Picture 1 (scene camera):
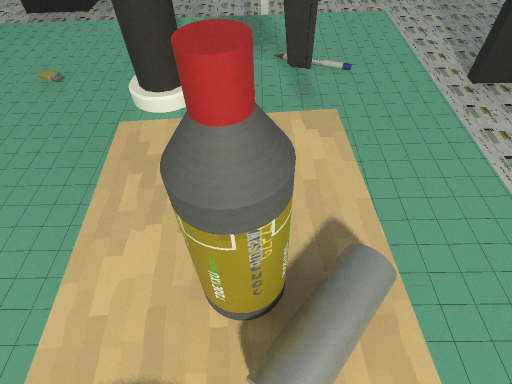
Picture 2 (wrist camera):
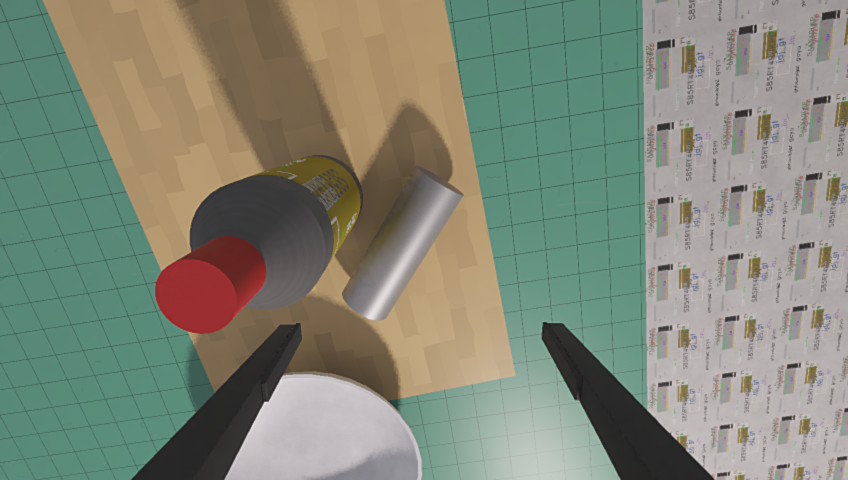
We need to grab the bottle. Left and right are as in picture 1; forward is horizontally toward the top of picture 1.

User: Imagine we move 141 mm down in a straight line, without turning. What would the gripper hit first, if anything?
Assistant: The bottle
